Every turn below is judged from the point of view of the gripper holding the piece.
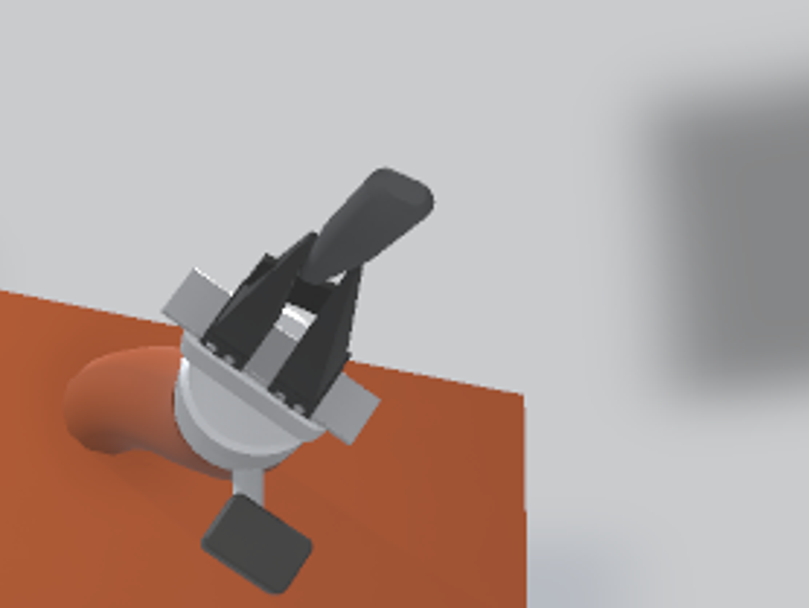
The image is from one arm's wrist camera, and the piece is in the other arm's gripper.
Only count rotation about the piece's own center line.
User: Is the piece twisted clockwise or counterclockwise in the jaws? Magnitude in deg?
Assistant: 14 deg clockwise

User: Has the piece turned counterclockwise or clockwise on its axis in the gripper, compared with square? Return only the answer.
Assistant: clockwise
